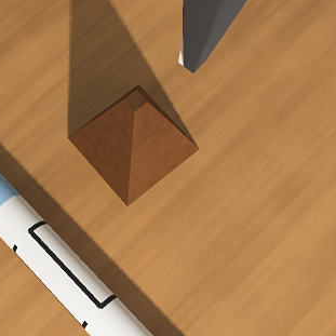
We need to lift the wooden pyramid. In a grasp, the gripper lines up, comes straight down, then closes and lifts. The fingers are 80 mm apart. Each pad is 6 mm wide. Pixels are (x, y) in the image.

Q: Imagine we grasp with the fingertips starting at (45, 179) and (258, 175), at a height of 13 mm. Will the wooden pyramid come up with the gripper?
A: No
